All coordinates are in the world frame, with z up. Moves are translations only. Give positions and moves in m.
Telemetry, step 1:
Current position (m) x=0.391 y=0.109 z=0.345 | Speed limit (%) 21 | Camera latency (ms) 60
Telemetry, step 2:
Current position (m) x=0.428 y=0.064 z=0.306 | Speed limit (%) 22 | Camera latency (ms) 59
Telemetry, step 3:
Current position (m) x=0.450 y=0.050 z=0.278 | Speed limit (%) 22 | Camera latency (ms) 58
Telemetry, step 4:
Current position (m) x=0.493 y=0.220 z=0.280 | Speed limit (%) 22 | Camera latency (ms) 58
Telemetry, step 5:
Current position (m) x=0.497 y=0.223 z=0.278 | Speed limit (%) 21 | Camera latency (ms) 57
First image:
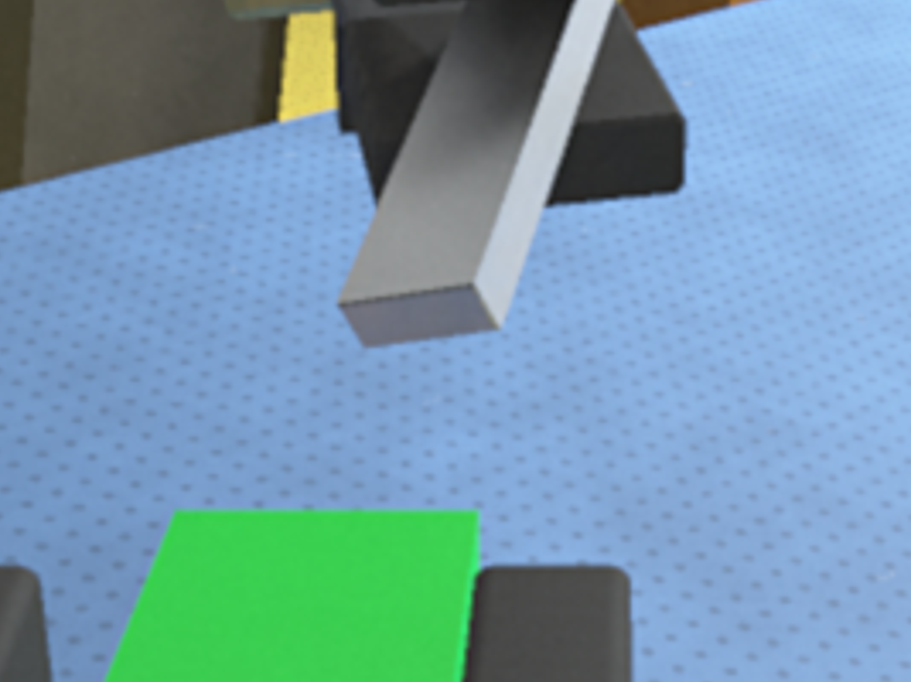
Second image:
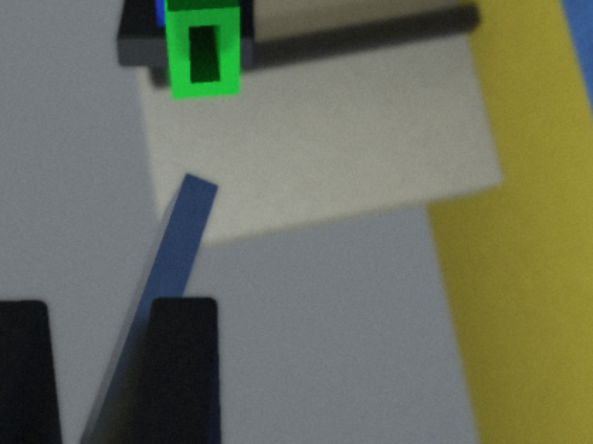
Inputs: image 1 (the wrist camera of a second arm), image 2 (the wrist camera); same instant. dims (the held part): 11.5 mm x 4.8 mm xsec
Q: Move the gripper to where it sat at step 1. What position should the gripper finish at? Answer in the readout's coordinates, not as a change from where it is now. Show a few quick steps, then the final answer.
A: Now at x=0.497 y=0.223 z=0.278
Move by x=-0.106 y=-0.114 z=0.067
x: 0.497 - 0.106 = 0.391
y: 0.223 - 0.114 = 0.109
z: 0.278 + 0.067 = 0.345
So: x=0.391 y=0.109 z=0.345
